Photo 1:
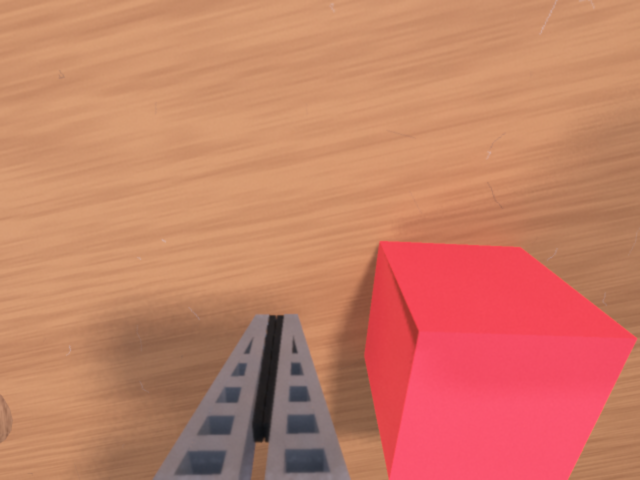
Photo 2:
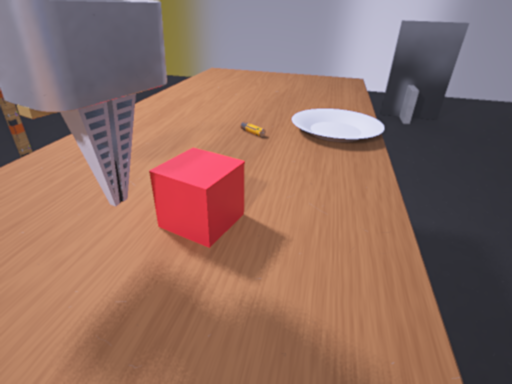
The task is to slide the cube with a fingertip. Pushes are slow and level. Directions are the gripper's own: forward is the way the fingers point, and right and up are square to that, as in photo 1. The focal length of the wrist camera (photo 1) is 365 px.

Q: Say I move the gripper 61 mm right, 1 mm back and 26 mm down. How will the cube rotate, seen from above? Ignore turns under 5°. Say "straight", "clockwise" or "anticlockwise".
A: straight

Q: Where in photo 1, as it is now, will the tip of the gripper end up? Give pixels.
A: [463, 385]

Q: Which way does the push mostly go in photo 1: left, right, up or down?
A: right
